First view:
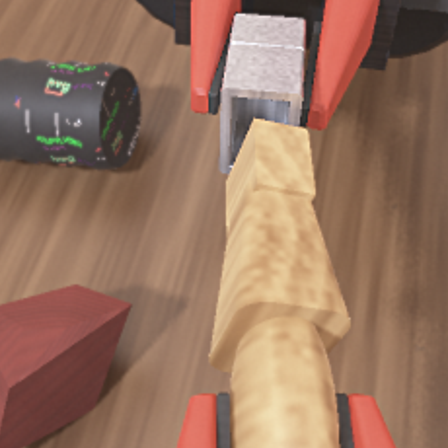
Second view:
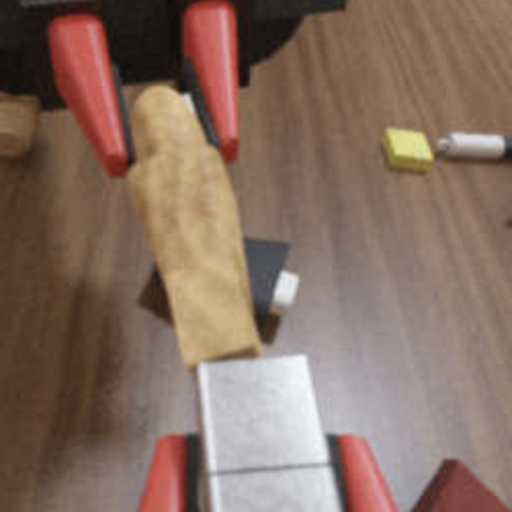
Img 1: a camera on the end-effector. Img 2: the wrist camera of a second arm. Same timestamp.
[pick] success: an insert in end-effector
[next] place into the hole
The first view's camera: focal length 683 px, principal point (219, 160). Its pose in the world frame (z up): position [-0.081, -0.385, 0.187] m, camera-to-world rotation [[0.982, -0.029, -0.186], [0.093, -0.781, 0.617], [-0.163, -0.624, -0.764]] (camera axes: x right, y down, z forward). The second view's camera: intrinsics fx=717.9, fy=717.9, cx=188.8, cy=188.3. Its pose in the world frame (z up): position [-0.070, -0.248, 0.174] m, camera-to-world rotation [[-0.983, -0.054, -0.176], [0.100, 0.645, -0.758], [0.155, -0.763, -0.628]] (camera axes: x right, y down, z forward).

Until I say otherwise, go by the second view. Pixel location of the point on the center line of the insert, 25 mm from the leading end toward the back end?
(197, 248)
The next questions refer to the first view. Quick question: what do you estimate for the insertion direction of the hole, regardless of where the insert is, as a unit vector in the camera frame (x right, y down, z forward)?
[0.11, -0.70, 0.70]
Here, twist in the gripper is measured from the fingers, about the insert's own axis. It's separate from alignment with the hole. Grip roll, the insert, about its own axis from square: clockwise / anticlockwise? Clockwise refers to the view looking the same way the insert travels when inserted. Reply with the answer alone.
clockwise
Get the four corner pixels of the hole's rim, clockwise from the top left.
(232, 97), (290, 102), (282, 171), (230, 166)
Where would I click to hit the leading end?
(265, 154)
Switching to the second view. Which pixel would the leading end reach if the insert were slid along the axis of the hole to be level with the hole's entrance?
(236, 405)
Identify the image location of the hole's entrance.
(248, 400)
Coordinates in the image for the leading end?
(233, 383)
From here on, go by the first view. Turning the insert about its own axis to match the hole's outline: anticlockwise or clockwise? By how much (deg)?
15.0° anticlockwise
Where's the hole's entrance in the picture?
(258, 136)
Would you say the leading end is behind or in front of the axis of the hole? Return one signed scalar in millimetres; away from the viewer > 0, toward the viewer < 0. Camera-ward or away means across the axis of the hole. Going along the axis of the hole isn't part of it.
1.3
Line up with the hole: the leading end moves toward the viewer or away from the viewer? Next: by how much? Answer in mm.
1.3 mm toward
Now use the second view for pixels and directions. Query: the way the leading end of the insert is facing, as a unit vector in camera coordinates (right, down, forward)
[0.19, 0.69, -0.69]
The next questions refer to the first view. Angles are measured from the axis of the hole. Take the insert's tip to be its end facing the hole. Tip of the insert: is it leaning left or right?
Left.
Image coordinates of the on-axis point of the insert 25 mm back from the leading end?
(272, 269)
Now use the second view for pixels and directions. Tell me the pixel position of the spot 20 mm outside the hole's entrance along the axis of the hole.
(230, 279)
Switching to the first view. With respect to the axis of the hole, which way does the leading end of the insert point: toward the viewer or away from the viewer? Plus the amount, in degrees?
2.0° toward
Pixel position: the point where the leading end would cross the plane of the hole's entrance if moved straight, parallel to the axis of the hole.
(266, 141)
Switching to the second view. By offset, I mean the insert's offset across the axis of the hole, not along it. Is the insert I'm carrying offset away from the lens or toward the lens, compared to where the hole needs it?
It's offset away from the lens.
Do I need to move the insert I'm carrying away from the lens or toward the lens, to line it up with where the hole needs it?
I need to move it toward the lens.
